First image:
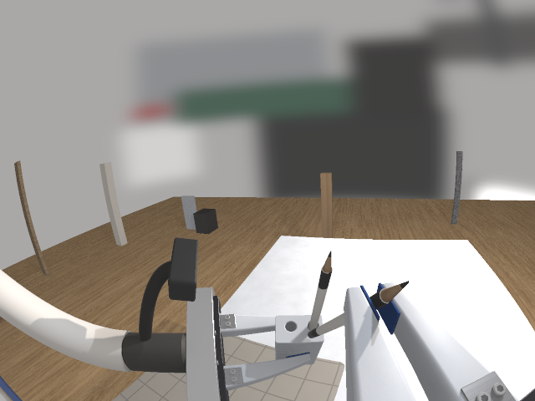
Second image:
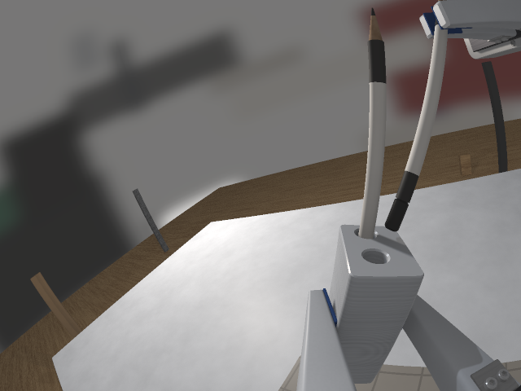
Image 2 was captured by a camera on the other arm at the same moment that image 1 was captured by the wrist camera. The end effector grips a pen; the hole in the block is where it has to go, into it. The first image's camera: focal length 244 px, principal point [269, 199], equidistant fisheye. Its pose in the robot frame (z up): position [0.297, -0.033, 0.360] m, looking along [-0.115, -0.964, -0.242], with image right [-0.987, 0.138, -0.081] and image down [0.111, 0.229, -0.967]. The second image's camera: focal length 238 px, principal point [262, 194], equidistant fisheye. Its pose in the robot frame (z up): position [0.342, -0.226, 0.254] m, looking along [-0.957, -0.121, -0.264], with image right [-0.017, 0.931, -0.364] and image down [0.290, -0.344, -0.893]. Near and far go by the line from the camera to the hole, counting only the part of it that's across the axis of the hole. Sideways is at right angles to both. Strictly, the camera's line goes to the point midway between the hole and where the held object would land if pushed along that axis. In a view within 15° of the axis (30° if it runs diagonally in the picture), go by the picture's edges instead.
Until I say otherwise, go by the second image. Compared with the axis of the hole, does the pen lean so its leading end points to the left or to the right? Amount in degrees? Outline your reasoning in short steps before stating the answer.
Leading end at [390, 229]
50 mm back along its center line: [424, 129]
If it were straight, that would be at [403, 119]
The difference has a component of 23.5 px to the right
At about 2.12 px/mm, that's 23.5 / 2.12 = 11.1 mm
Its rear end leans asin(11.1 / 50) = 13° that way, so its leading end points to the left
So: 13° left

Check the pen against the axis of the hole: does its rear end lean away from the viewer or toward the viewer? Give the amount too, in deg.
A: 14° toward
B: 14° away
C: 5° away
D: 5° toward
B

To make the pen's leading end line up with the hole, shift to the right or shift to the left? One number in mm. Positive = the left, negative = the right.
3.9

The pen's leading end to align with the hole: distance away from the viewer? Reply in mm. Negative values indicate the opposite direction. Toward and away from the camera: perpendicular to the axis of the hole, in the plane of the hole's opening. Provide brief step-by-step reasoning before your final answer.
The second image: leading end at [390, 229], hole at [375, 255]
The first image: leading end at [311, 334], hole at [290, 326]
Let g be the gap along the axis, d the offset away from the second image's camera, and s the offset to the right in the second image
s ≈ 3.9 mm
In the second image it looks 13.4 mm out along the axis: 0.87 g + 0.49 d - 0.01 s = 13.4
In the first image it looks 19.5 mm across the axis (right is positive): 0.97 d - 0.25 s = 19.5
Solving: g = 3.6 mm, d = 21.1 mm
So: -21.1

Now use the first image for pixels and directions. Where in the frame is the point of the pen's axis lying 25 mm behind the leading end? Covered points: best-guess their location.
[319, 331]

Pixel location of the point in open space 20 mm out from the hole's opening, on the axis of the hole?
[291, 316]

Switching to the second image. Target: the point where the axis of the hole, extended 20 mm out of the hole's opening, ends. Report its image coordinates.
[384, 208]

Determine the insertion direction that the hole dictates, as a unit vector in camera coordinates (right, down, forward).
[0.01, 0.96, 0.29]

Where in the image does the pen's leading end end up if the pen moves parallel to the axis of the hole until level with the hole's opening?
[389, 236]

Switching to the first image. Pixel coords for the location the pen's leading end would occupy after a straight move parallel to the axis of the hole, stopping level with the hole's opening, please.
[311, 336]
